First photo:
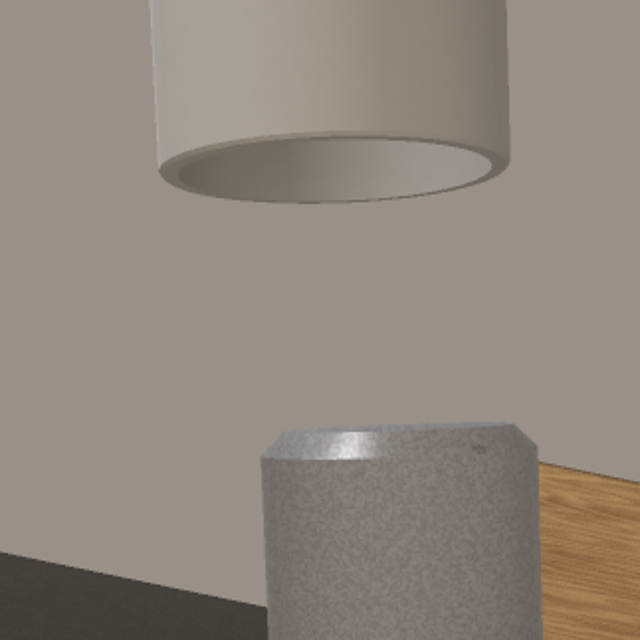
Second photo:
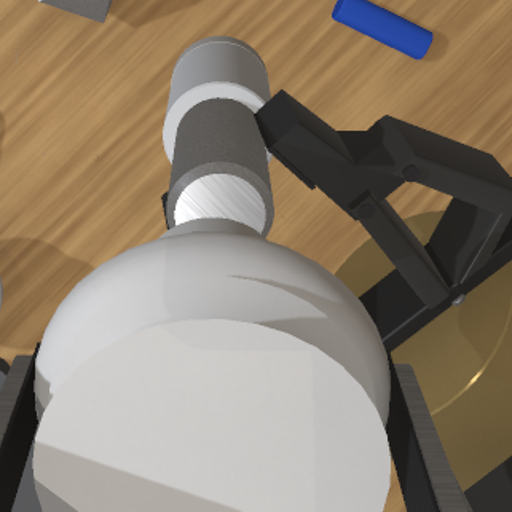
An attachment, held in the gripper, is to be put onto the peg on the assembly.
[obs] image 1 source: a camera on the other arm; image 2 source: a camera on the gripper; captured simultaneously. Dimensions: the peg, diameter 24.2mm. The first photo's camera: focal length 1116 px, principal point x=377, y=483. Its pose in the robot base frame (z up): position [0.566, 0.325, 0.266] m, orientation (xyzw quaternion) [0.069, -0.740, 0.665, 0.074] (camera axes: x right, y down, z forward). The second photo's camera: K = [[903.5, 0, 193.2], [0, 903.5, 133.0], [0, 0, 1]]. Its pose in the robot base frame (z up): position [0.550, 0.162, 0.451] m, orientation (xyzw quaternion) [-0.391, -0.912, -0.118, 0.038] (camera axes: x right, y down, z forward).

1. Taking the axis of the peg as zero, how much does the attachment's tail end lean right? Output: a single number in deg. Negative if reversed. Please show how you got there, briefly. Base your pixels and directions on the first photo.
Leading end at x=335, y=174
10 mm back along its center line: x=330, y=52
If it were straight, that would be at x=331, y=52
The difference has a component of 0.1 px left
At about 12.03 px/mm, that's 0.1 / 12.03 = 0.0 mm
Its tail end leans asin(0.0 / 10) = 0° that way
=> 0

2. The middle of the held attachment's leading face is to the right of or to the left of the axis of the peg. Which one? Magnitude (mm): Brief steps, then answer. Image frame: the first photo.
Leading end at x=335, y=174, peg at x=398, y=427
Gap along the axis ≈ 21.4 mm
Pushed straight on, it lands at x=345, y=429
Its miss has a component of 52.7 px left
Scale that way ≈ 11.57 px/mm
Offset = 52.7 / 11.57 = 4.6 mm
=> 4.6 mm left

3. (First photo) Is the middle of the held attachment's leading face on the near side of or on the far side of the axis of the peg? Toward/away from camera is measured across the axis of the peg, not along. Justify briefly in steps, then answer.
The first photo: leading end at x=335, y=174, peg at x=398, y=427
The second photo: leading end at x=212, y=282, peg at x=220, y=215
Let g be the gap along the axis, d the offset away from the first photo's camera, and s the offset to the right in the first photo
s ≈ -4.6 mm
In the first photo it looks 21.3 mm out along the axis: 1.0 g + 0.03 d = 21.3
In the second photo it looks -1.6 mm across the axis (right is positive): -0.7 d + 0.71 s = -1.6
Solving: g = 21.4 mm, d = -2.4 mm
=> near side
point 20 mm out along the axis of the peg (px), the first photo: x=390, y=194
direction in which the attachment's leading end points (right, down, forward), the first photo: [0.04, 1.00, 0.08]
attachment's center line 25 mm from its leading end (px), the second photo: x=211, y=352
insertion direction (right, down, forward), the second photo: [0.03, -0.33, 0.94]
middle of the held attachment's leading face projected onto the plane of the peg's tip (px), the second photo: x=213, y=235
